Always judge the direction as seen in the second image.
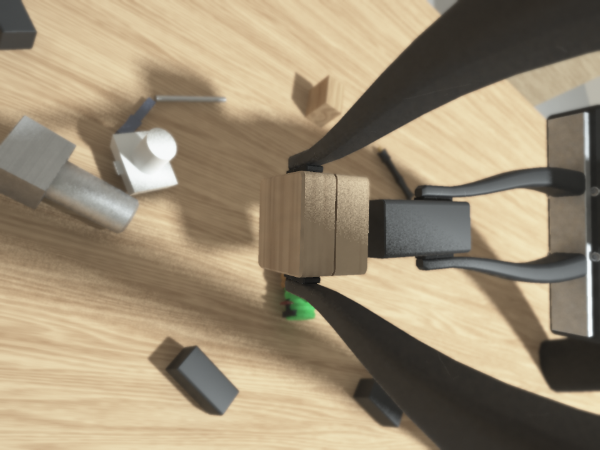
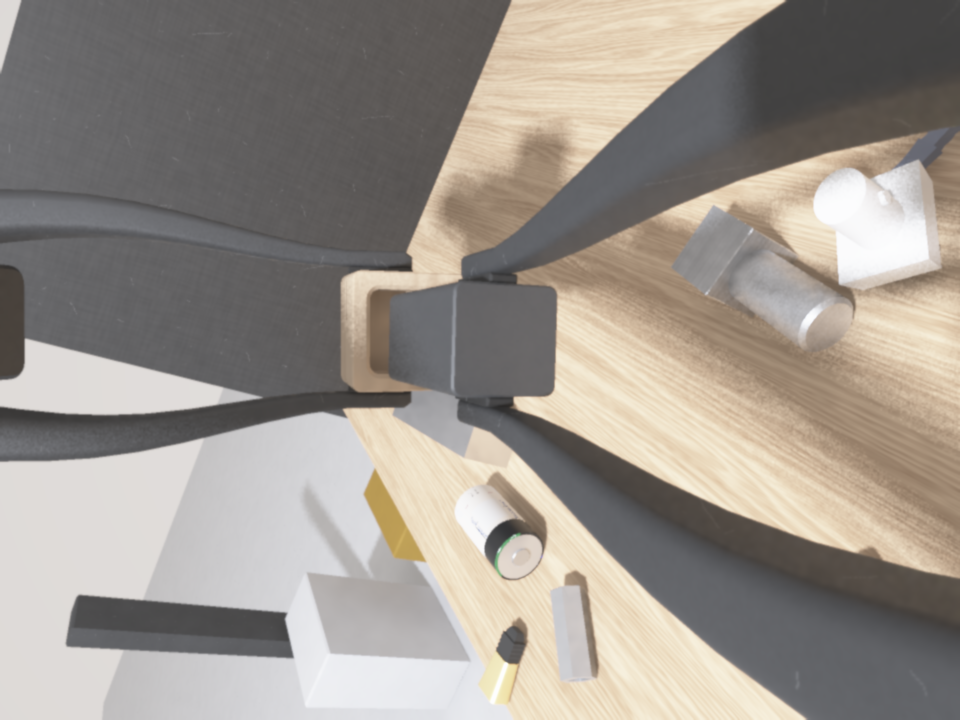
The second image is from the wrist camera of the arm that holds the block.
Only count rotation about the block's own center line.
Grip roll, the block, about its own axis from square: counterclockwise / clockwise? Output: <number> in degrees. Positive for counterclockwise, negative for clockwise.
0.0
